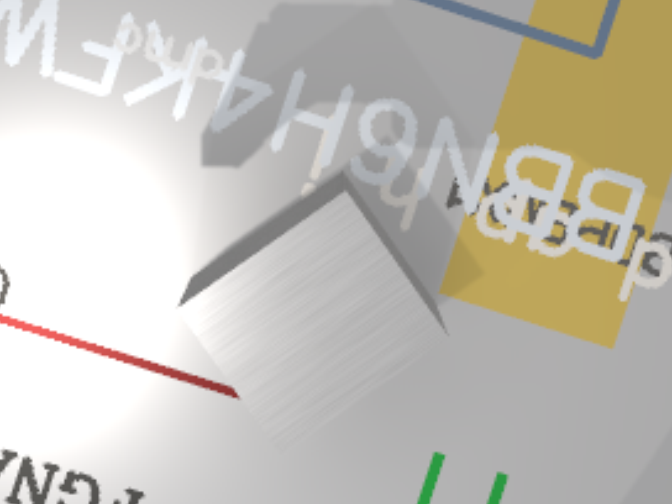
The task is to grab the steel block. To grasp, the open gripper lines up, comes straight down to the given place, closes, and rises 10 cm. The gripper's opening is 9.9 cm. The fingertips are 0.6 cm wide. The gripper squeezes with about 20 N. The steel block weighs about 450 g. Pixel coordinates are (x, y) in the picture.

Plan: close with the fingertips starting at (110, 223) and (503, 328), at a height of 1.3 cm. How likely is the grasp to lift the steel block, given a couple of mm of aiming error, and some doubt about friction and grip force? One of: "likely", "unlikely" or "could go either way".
could go either way
